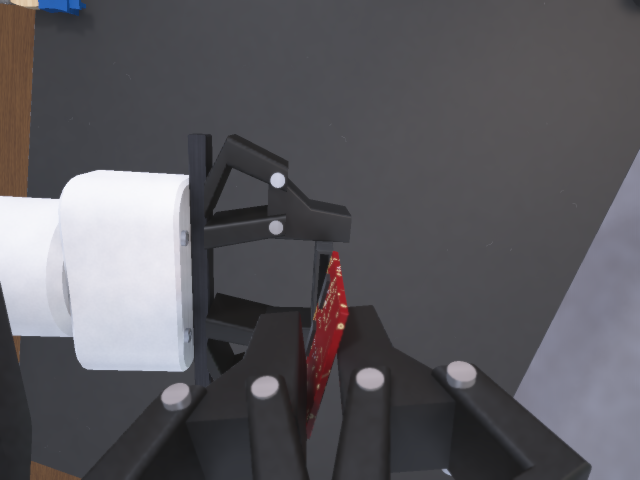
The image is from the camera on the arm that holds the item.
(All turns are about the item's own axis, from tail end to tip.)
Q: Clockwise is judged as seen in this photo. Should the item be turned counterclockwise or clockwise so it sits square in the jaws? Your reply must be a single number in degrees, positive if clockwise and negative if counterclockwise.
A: -20.0
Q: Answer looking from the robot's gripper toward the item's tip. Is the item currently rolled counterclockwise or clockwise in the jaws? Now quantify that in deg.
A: clockwise, 20.0 degrees
